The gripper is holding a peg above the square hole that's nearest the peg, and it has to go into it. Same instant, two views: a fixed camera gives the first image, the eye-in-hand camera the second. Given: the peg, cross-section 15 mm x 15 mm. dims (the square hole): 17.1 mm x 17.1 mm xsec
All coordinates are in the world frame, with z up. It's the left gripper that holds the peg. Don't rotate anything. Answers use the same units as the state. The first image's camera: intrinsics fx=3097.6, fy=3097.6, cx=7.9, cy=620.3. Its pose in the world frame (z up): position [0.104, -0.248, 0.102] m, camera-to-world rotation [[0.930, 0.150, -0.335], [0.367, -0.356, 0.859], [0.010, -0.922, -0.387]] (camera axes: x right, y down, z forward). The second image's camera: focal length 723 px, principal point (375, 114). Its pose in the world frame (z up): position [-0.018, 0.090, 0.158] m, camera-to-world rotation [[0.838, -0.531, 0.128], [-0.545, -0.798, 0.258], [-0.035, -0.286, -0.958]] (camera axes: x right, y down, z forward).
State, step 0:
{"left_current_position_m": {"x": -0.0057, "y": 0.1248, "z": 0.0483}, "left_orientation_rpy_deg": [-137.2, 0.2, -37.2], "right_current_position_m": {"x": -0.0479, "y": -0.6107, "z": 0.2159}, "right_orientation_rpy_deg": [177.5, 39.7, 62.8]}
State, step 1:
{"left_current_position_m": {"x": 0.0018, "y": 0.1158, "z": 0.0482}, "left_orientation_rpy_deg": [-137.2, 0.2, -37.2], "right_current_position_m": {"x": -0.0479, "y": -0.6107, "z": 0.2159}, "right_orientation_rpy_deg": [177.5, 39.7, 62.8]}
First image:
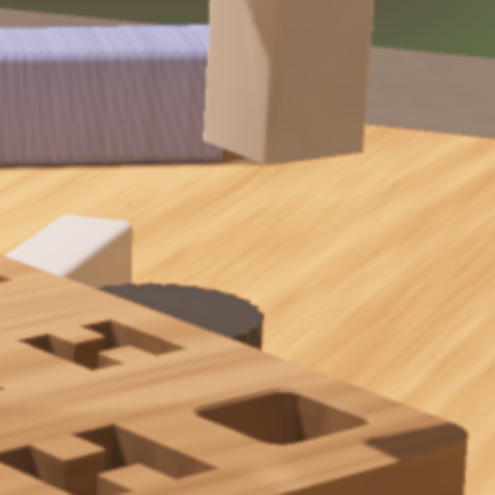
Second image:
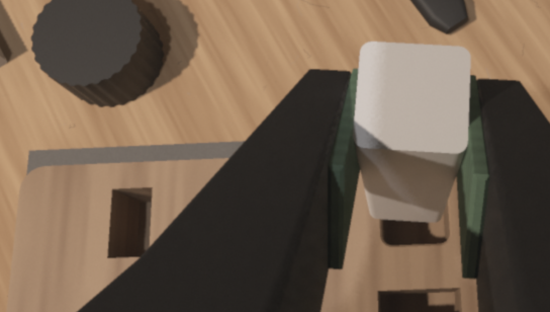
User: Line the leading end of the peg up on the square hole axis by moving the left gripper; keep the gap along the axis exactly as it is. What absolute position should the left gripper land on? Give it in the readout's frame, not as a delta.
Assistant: {"x": 0.0037, "y": 0.1147, "z": 0.0482}
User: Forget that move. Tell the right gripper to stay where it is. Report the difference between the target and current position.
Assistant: {"x": 0.0000, "y": 0.0000, "z": 0.0000}
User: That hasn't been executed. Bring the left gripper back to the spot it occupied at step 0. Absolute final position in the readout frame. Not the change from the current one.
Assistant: {"x": -0.0057, "y": 0.1248, "z": 0.0483}
